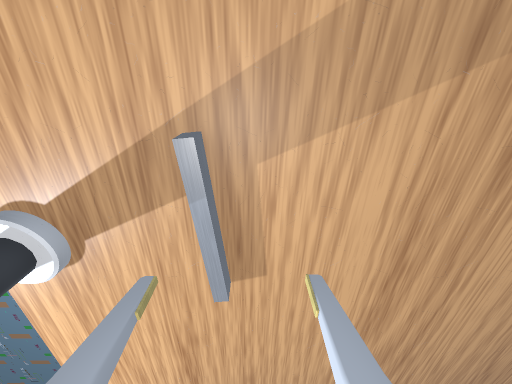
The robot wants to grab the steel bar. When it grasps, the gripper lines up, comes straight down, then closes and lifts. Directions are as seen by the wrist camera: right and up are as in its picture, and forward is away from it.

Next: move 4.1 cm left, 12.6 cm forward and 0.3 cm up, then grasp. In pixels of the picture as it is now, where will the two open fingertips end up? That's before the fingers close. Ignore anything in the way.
[174, 226] and [239, 226]

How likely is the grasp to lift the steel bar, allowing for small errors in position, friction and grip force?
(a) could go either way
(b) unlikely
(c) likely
c
